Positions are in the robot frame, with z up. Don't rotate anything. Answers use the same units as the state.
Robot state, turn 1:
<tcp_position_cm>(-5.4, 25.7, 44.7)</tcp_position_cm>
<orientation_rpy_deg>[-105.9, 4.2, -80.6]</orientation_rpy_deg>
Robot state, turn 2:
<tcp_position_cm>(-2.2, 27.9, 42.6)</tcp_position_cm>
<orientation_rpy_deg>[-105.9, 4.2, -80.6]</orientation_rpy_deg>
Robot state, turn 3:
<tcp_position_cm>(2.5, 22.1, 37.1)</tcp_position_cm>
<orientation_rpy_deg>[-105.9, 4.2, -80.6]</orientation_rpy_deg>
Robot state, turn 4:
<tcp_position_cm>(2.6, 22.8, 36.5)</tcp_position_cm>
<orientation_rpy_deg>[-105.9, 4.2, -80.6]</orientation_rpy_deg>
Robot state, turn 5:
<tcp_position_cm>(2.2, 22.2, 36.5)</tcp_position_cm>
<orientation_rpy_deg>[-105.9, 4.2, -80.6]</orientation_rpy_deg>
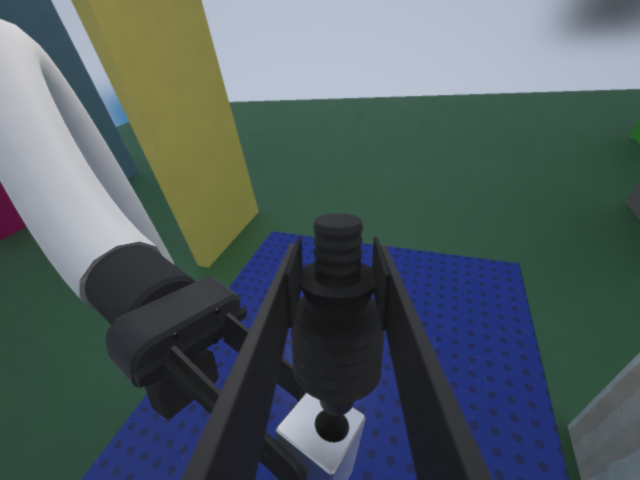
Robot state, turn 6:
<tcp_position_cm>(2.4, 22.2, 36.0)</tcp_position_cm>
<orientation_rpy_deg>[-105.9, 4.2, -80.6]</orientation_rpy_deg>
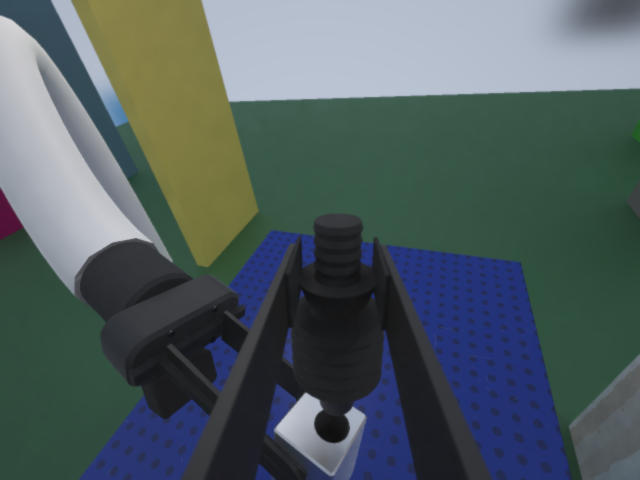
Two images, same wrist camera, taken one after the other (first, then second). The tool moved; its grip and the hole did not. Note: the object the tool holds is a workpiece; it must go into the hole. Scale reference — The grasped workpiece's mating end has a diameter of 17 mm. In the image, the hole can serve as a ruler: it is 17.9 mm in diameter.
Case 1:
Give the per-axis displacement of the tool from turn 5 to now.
(0.2, 0.0, -0.5)
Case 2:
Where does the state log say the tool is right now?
(2.4, 22.2, 36.0)
